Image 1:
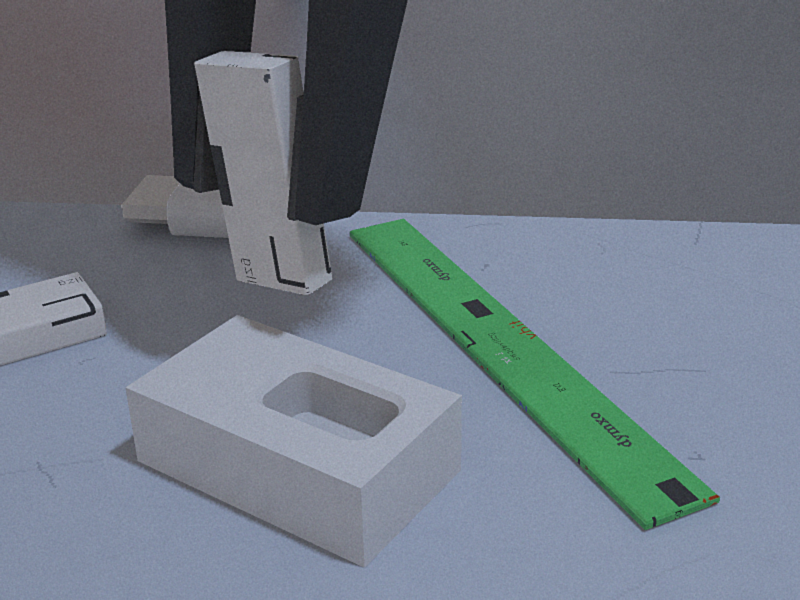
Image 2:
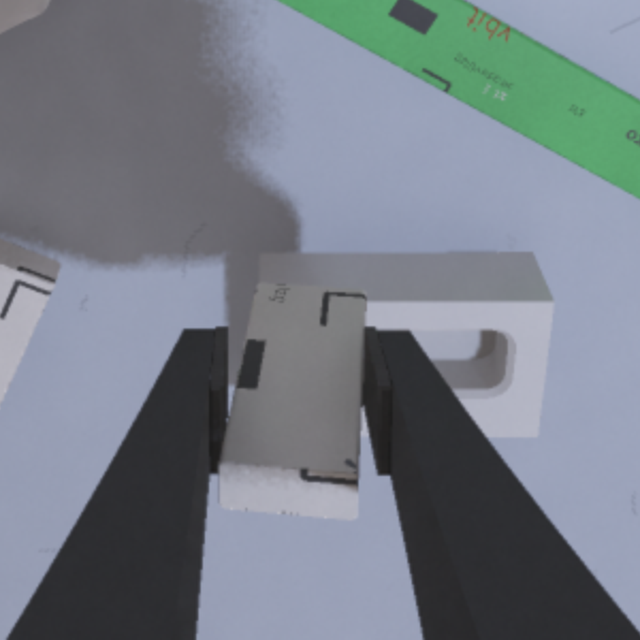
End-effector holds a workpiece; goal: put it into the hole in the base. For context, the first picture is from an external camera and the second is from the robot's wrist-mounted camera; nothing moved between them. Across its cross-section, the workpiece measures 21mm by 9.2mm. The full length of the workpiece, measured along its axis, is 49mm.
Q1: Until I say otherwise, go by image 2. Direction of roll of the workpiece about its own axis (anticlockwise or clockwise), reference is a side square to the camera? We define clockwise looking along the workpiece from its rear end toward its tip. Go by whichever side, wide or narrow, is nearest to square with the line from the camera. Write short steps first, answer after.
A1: Across its tip, its midline runs from [256, 302] to [366, 309]
Square to the camera, that would run from [256, 298] to [366, 313]
So it's rolled about 5° anticlockwise
Final answer: anticlockwise
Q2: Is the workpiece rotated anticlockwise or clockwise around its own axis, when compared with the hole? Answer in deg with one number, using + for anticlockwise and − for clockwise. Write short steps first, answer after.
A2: Across its tip, its midline runs from [256, 302] to [366, 309]
Matched to the hole, that would run from [256, 302] to [366, 309]
So it's rolled about 0°
Final answer: 0
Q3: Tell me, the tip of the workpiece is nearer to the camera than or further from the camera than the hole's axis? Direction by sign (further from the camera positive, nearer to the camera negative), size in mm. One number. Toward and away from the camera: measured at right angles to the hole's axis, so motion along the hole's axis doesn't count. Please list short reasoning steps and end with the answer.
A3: Image 2: tip at [311, 305], hole at [442, 364]
Image 1: tip at [284, 279], hole at [329, 399]
Let g be the gap along the axis, d the offset away from image 2's camera, and s the offset to the right in image 2
s ≈ -23.7 mm
In image 2 it looks -15.5 mm out along the axis: 0.62 g + 0.78 d + 0.07 s = -15.5
In image 1 it looks 26.8 mm out along the axis: 0.82 g - 0.5 d - 0.28 s = 26.8
Solving: g = 9.3 mm, d = -25.1 mm
Final answer: -25.1
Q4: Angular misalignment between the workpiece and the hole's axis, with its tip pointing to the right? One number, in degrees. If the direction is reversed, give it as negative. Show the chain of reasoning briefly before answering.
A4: Tip at [311, 305]
30 mm back along its center line: [298, 409]
If it were straight, that would be at [318, 409]
The difference has a component of 20.1 px to the left
At about 6.04 px/mm, that's 20.1 / 6.04 = 3.3 mm
Its rear end leans asin(3.3 / 30) = 6° that way, so its tip points to the right
Final answer: 6
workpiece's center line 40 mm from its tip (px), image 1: [253, 102]
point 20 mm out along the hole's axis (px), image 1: [324, 312]
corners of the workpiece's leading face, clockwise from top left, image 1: [234, 280], [261, 263], [334, 278], [308, 296]
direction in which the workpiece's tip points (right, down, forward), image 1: [0.11, 0.89, 0.44]
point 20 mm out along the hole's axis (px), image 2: [458, 429]
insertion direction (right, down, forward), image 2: [0.02, -0.41, 0.91]
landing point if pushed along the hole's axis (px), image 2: [309, 278]
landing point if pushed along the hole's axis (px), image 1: [287, 316]
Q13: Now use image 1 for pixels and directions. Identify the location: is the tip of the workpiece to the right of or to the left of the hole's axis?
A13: left
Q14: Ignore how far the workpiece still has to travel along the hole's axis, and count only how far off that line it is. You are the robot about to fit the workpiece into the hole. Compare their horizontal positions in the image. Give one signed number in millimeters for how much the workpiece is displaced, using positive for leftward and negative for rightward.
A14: +7.7 mm
